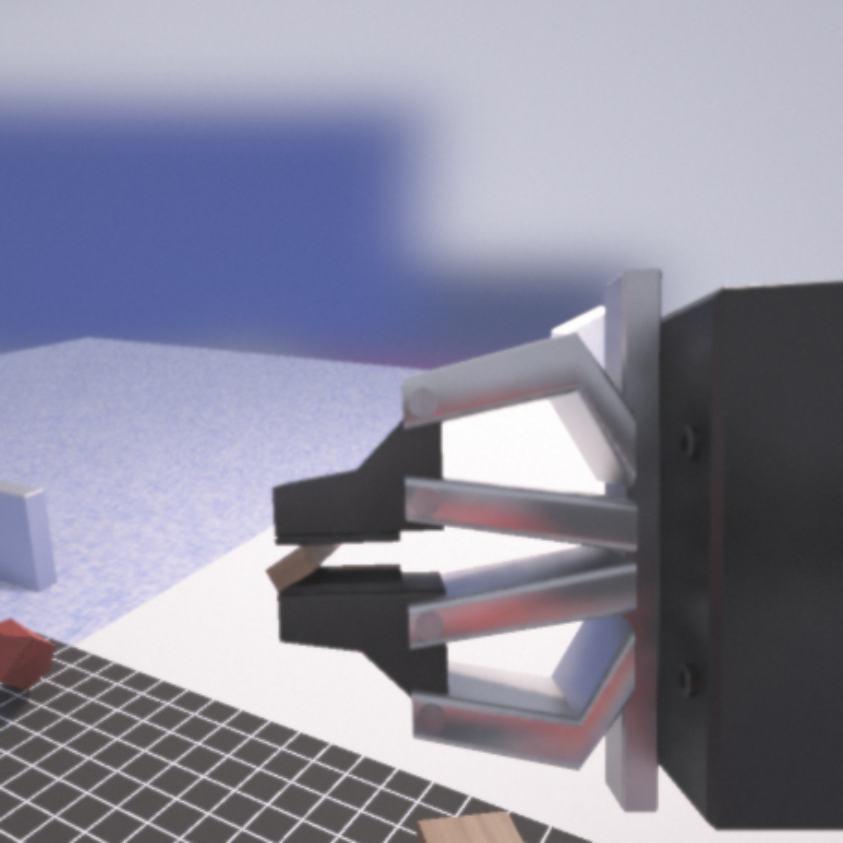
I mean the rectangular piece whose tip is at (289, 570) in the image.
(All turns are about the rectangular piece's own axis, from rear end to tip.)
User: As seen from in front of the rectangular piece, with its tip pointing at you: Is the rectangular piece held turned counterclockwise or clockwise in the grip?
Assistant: counterclockwise
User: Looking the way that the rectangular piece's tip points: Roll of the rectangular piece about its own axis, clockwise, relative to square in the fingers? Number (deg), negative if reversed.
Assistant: +28.3
